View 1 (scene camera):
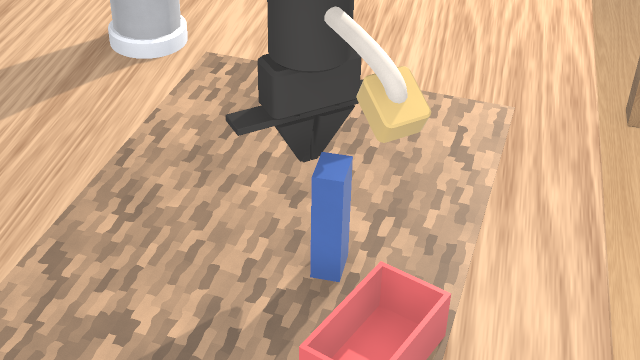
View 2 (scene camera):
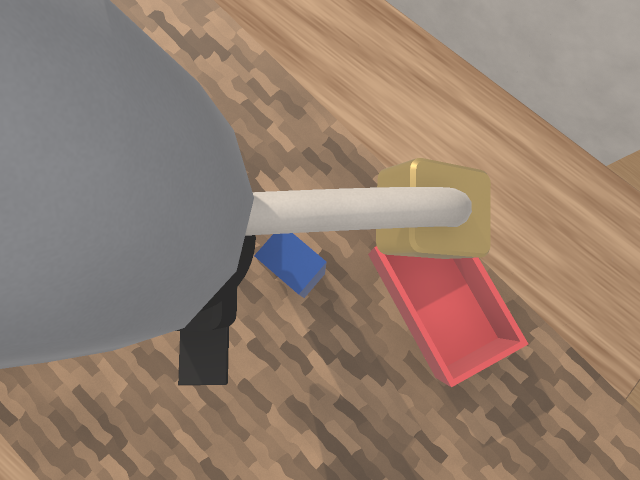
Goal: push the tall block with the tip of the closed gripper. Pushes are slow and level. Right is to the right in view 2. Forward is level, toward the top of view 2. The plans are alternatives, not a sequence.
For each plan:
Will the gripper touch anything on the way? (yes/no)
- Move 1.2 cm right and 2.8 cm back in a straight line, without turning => no
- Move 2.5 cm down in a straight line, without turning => no
